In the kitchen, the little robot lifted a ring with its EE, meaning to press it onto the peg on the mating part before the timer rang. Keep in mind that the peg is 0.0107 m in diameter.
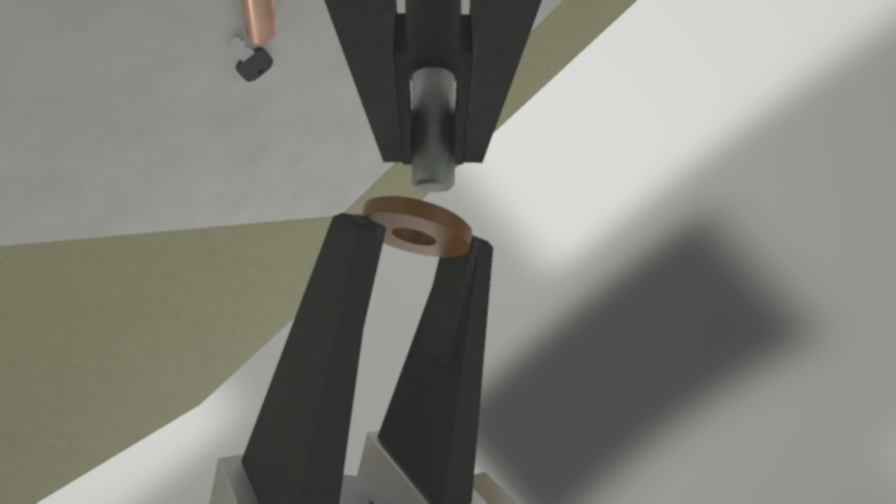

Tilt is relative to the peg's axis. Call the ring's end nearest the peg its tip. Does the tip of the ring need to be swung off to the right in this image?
No.
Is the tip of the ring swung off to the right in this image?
Yes.
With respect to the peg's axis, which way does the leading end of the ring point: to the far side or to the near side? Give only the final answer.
far side
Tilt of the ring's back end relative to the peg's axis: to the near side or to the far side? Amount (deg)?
10° to the near side
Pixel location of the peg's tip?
[433, 188]
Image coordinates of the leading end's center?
[418, 221]
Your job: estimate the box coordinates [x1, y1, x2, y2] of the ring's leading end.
[363, 195, 472, 242]
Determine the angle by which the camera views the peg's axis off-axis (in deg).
75
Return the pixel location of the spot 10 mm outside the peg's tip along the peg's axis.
[433, 228]
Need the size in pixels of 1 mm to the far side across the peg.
1.0
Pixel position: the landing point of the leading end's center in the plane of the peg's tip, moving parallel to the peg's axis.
[418, 187]
